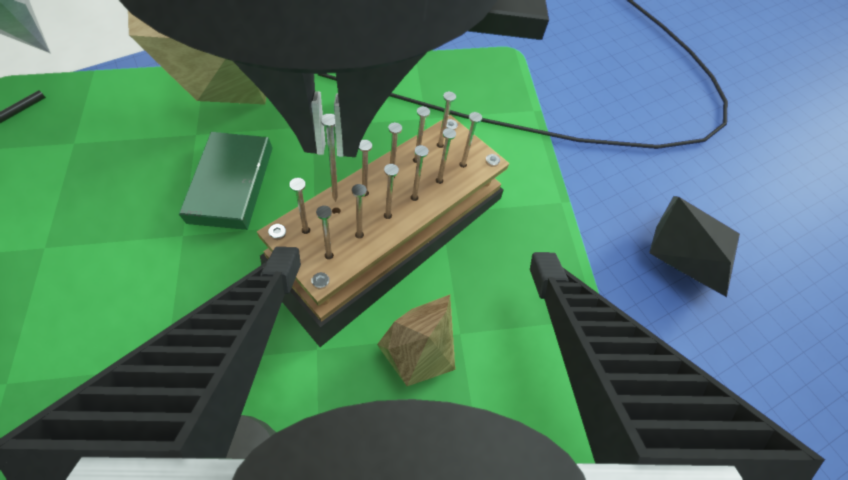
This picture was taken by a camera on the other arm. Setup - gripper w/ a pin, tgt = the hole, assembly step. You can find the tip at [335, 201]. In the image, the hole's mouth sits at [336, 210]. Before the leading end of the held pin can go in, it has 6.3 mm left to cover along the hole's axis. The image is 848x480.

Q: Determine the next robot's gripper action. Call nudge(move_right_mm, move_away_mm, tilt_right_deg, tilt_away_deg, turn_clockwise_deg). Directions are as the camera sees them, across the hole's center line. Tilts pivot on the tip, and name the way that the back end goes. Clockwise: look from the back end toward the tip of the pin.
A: nudge(0.0, 0.0, 0, 0, 0)

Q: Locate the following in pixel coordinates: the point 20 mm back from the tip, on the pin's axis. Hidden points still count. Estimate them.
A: [332, 167]

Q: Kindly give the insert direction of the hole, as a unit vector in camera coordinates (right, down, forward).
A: [-0.11, 0.53, 0.84]

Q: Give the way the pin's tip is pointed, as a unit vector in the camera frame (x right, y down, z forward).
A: [-0.11, 0.53, 0.84]

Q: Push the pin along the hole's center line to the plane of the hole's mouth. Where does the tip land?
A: [336, 210]

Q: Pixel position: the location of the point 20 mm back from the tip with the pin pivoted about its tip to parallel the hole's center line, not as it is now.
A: [332, 167]

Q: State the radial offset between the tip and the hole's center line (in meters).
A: 0.0000
